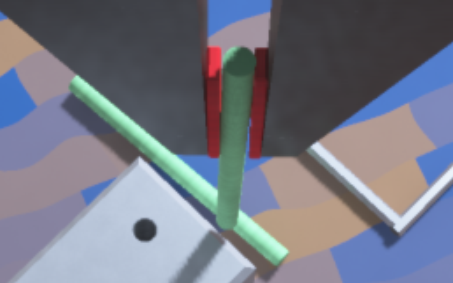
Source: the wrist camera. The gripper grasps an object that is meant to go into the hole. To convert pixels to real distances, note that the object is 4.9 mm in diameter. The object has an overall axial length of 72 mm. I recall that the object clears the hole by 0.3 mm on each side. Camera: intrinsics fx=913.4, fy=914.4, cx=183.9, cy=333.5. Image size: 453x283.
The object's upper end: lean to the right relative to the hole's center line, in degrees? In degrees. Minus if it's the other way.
+1

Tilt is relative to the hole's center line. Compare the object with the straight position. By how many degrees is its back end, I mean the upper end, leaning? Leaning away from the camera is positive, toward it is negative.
+2°

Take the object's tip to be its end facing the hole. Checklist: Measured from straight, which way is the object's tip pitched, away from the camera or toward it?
The tip is pitched 2° toward the camera.

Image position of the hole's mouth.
(144, 230)

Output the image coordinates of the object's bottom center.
(227, 219)

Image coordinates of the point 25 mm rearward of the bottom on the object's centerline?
(230, 178)

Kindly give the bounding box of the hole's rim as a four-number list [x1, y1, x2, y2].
[132, 218, 156, 241]

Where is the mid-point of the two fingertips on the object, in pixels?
(234, 144)

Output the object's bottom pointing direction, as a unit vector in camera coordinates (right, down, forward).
[0.02, 0.20, 0.98]

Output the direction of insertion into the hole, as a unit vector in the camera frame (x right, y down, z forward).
[0.04, 0.16, 0.99]

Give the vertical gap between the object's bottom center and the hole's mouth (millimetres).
2.4 mm

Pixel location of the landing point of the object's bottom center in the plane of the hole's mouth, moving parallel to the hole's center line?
(227, 222)
